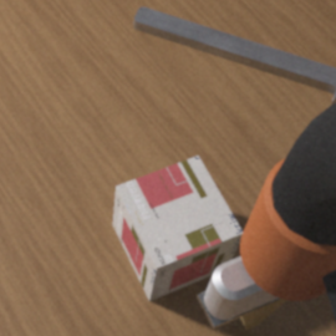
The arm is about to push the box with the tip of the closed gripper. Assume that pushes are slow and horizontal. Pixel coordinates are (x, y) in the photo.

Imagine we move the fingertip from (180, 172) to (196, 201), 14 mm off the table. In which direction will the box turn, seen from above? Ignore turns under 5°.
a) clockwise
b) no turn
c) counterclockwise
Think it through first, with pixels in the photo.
In the photo, it goes mostly down.
The center of mass is at (173, 228). Projected to the push's height, it's at (171, 239).
The push's line passes right of the center of mass.
Pushing down, right of the center of mass, turns it clockwise.
Answer: a
